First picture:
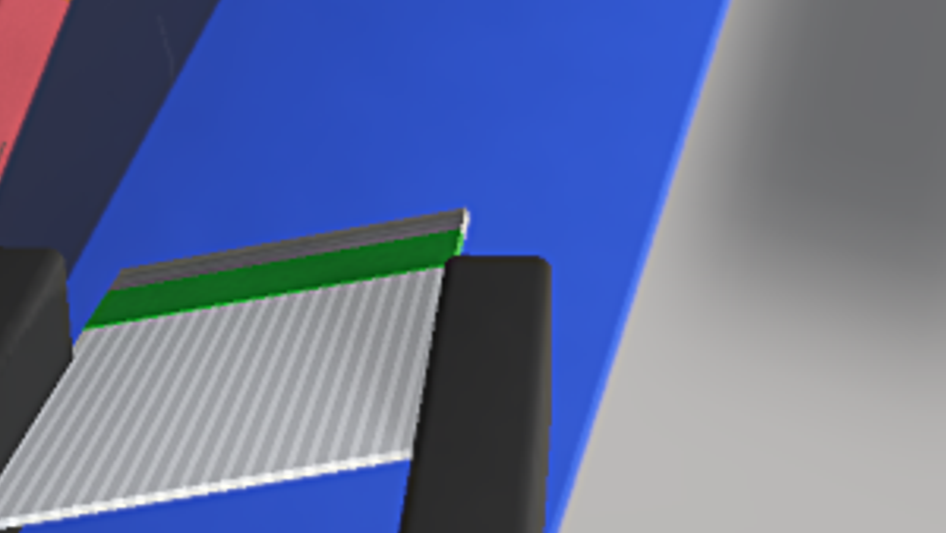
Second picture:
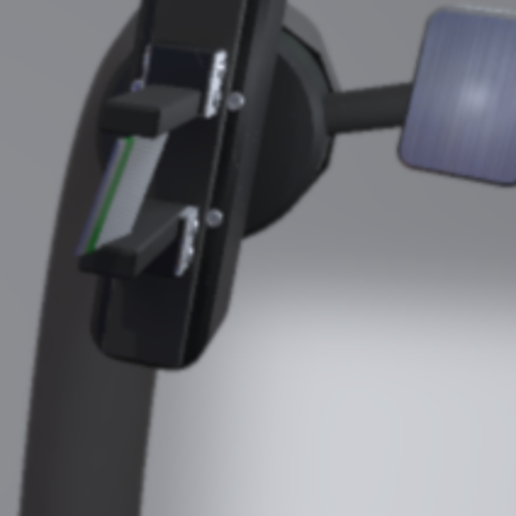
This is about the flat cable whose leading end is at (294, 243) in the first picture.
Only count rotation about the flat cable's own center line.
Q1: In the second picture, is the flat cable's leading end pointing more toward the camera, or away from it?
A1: Toward
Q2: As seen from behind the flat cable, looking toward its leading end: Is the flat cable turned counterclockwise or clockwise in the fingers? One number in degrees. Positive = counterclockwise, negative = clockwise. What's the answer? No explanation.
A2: 12
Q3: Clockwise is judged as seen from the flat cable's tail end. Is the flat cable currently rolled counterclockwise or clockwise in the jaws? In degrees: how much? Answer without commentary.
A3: Counterclockwise, 12 degrees
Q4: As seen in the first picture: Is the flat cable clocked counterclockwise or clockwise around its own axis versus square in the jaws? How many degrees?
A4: Counterclockwise, 12 degrees
